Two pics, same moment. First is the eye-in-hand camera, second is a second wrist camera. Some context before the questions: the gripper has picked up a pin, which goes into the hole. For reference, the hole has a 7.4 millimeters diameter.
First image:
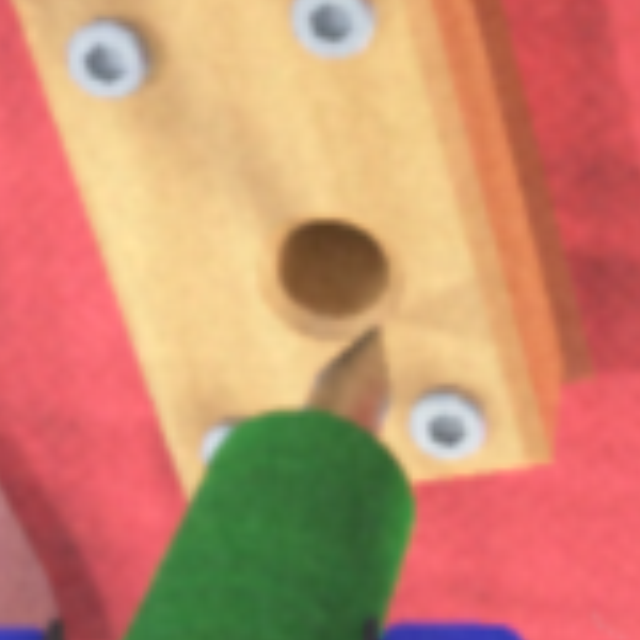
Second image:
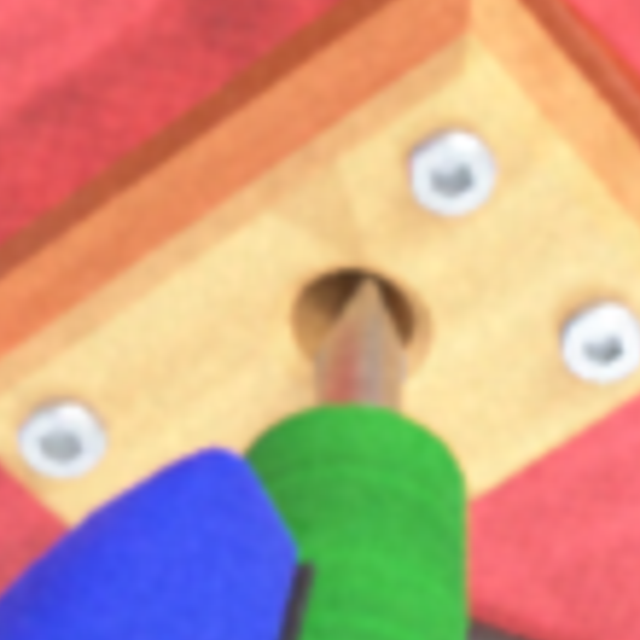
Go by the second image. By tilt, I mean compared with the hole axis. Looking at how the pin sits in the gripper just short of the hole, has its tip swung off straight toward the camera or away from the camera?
Its tip has swung 4° toward the camera.
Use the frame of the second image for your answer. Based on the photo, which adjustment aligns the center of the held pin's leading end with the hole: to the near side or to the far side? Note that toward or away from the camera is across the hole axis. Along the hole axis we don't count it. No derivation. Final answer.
far side
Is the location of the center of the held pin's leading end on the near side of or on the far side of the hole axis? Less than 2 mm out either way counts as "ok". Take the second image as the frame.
near side
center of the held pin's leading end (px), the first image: (377, 329)
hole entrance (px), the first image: (329, 277)
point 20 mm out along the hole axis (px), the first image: (268, 466)
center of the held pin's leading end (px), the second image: (368, 285)
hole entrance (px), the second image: (351, 332)
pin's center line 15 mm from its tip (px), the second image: (353, 455)
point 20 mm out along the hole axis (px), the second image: (326, 550)
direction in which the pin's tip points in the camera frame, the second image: [-0.06, -0.49, 0.87]
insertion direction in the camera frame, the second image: [-0.06, -0.43, 0.90]
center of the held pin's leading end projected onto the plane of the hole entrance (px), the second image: (370, 272)
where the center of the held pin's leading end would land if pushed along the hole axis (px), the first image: (380, 318)
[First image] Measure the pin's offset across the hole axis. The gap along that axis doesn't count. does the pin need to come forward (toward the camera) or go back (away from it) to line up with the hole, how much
forward, 1.8 mm
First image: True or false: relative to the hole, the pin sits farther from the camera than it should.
True
